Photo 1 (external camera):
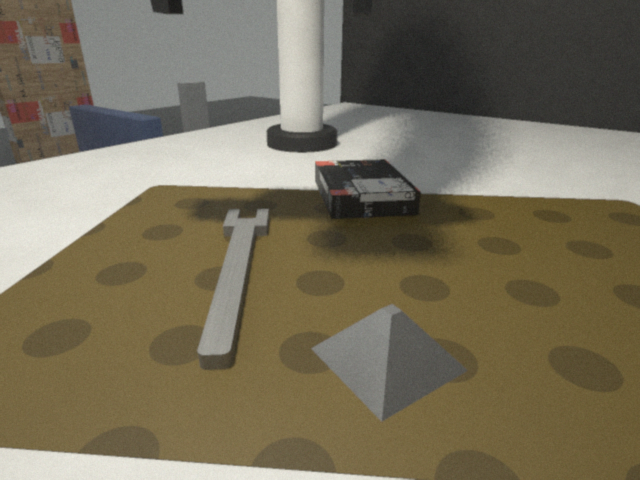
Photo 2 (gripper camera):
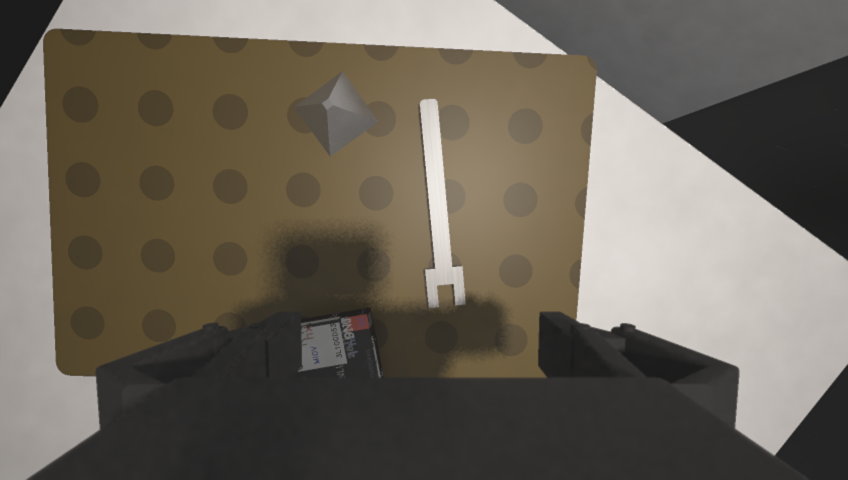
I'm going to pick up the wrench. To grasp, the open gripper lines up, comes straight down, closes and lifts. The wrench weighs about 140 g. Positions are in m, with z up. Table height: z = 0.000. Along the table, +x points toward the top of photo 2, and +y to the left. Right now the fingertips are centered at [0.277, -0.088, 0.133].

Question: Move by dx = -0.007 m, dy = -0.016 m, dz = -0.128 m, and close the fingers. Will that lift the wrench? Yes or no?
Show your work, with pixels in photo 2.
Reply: Open fingertips: [378, 288] and [503, 288]
Their height above the table: 0.005 m
Way in: clear.
The fingers overlap it by 0.003 m from their tips.
Width at the pads: 0.029 m
Once gripped, the pads press on it head-on.
Weight: about 140 g
Center of mass: [438, 214], 0.056 m horizontally from the middle of where it's gripped
The pads can hold that.
Answer: Yes
